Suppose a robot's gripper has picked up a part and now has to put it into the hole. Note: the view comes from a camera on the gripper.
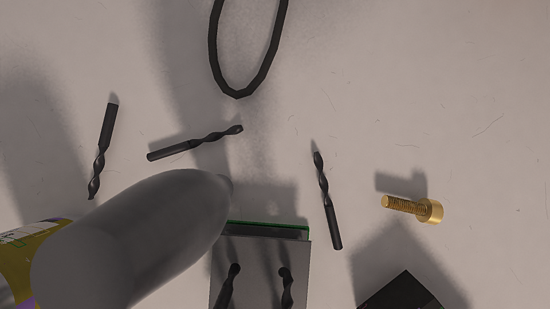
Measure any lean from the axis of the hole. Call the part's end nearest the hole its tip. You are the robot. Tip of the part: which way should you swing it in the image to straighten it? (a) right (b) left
b
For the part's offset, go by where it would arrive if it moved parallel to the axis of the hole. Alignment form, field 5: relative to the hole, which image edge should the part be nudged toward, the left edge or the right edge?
Left edge
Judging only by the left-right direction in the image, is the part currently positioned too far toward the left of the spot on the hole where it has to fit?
No
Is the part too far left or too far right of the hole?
right
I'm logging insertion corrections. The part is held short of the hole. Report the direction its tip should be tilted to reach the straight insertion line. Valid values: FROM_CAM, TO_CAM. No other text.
FROM_CAM
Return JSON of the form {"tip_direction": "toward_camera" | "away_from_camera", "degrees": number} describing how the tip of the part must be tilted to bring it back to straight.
{"tip_direction": "away_from_camera", "degrees": 5}
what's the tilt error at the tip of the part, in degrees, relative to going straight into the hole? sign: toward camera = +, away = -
+5°
